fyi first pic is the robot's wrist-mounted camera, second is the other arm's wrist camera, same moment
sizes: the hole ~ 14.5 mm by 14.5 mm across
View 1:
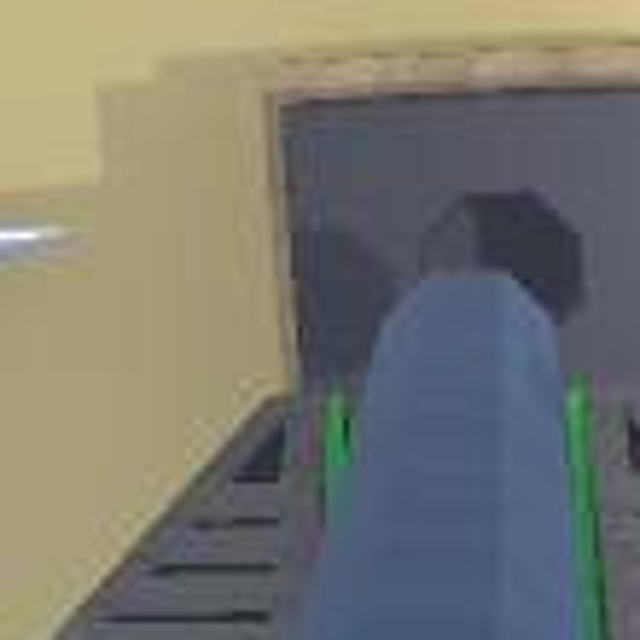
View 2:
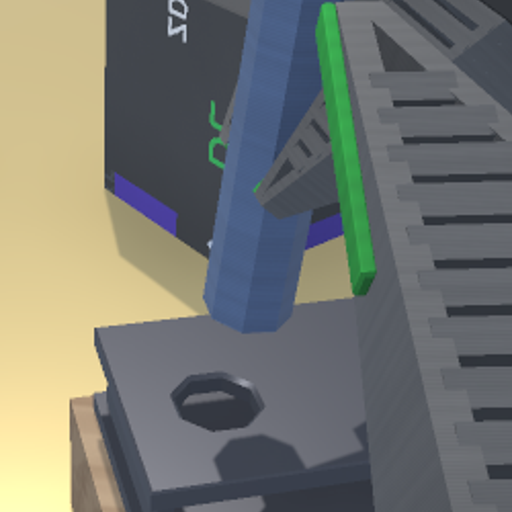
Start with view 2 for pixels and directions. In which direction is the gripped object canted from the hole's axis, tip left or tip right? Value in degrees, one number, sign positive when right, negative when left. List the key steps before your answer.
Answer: Tip at [246, 309]
50 mm back along its center line: [294, 43]
If it were straight, that would be at [263, 39]
The difference has a component of 31.6 px right
At about 6.51 px/mm, that's 31.6 / 6.51 = 4.9 mm
Its rear end leans asin(4.9 / 50) = 6° that way, so its tip points left
Final answer: -6
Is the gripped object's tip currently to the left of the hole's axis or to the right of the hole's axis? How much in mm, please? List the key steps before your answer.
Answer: Tip at [246, 309], hole at [217, 400]
Gap along the axis ≈ 21.4 mm
Pushed straight in, it lands at [240, 411]
Its miss has a component of 23.2 px right
Scale that way ≈ 5.61 px/mm
Offset = 23.2 / 5.61 = 4.1 mm
Final answer: 4.1 mm right
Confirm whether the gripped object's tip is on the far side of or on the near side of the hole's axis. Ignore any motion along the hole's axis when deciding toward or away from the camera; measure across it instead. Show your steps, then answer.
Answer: Tip at [246, 309], hole at [217, 400]
Gap along the axis ≈ 21.4 mm
Pushed straight in, it lands at [240, 411]
Its miss has a component of 8.6 px to the near side
Scale that way ≈ 3.57 px/mm
Offset = 8.6 / 3.57 = 2.4 mm
Final answer: near side
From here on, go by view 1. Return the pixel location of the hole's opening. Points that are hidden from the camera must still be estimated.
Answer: [501, 273]
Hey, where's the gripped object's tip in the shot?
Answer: [468, 350]
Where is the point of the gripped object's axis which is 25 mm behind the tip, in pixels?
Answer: [460, 454]
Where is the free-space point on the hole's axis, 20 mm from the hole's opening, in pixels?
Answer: [509, 308]
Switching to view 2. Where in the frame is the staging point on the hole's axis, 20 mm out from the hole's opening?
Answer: [222, 307]
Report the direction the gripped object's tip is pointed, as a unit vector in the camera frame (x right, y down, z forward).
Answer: [-0.10, 0.91, 0.41]
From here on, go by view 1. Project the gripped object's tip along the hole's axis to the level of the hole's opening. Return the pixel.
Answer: [465, 306]
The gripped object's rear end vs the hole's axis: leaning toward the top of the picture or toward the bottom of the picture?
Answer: down
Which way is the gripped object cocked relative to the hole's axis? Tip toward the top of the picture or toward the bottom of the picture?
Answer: up
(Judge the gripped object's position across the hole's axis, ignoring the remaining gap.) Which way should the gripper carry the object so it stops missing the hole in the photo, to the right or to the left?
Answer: It should carry it to the right.
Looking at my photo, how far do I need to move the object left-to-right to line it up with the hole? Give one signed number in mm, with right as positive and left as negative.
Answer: +3.5 mm
